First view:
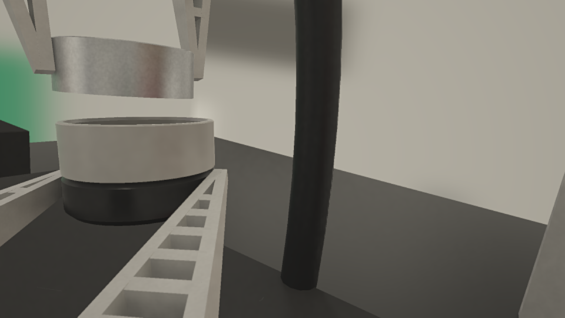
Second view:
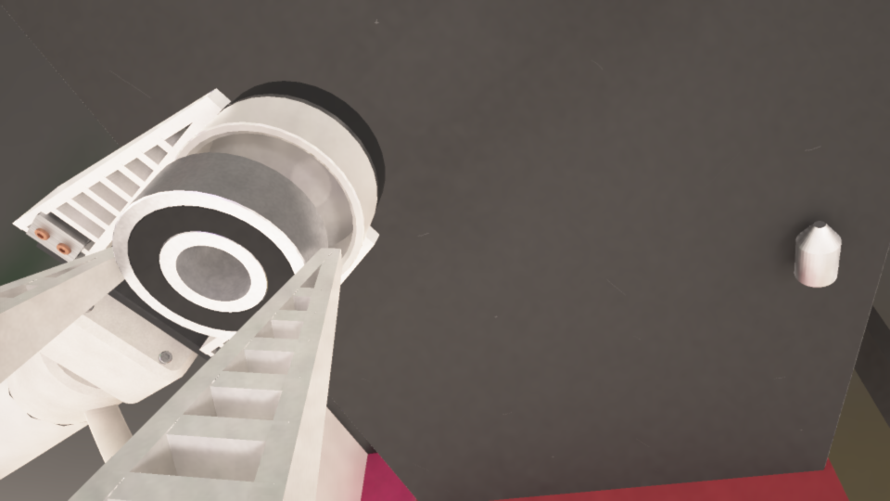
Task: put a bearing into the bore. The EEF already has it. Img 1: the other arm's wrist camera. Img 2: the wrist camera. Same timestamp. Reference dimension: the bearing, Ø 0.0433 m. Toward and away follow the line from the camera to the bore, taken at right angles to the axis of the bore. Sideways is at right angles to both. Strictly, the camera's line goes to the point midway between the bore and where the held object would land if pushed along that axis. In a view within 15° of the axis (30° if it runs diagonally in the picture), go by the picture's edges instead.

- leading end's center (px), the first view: [128, 94]
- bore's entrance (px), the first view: [140, 120]
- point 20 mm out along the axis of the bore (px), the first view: [137, 60]
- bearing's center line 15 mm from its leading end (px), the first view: [127, 48]
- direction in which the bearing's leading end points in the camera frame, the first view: [-0.07, 0.98, 0.19]
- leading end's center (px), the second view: [239, 232]
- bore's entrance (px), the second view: [266, 216]
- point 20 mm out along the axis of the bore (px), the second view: [234, 263]
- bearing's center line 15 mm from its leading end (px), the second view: [214, 273]
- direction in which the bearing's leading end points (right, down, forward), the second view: [0.07, -0.63, 0.77]
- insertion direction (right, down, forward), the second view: [0.10, -0.59, 0.80]
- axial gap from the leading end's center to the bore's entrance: 8.8 mm
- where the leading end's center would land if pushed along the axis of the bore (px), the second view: [253, 212]
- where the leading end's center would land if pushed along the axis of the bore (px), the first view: [129, 120]

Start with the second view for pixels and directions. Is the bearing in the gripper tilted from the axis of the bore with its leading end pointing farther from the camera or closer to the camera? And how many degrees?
closer, 1°

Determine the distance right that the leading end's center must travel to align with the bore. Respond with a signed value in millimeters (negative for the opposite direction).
+3.2
